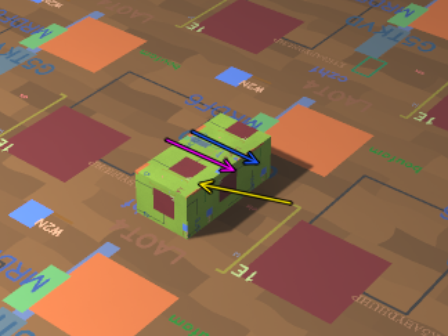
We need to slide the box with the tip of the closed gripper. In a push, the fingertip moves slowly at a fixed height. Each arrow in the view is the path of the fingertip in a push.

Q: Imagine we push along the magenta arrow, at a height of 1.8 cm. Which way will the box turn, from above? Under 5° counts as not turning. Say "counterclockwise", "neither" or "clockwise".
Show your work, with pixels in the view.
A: The push goes from [166, 139] to [233, 170].
In the view, it goes mostly right.
The center of mass is at [204, 173].
The push's line passes above the center of mass.
Pushing right, above the center of mass, turns it clockwise.
Answer: clockwise
